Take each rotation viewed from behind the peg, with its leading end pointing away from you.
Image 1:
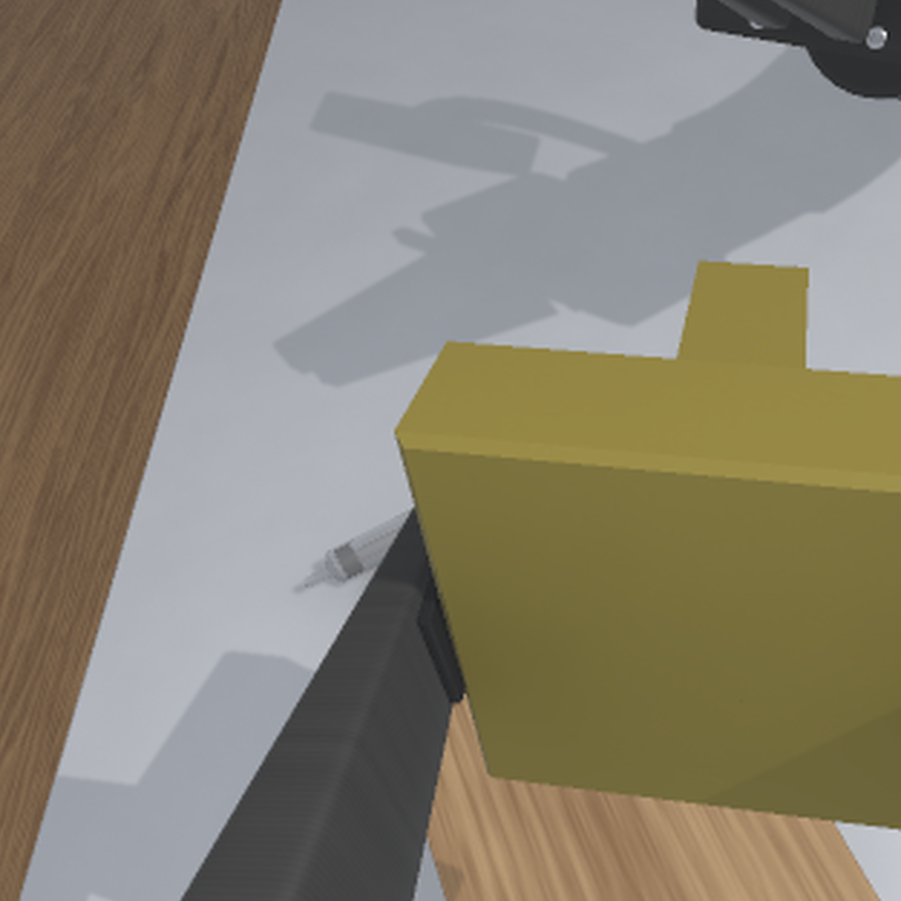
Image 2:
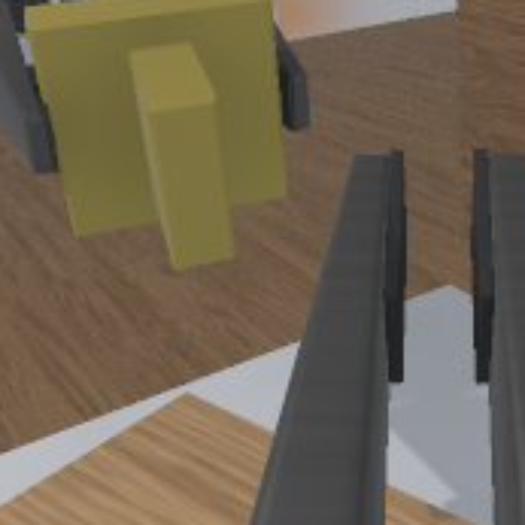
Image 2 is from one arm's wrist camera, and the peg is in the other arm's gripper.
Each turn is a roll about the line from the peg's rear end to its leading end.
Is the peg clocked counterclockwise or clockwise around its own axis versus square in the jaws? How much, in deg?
2.7° clockwise
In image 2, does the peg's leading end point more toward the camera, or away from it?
toward
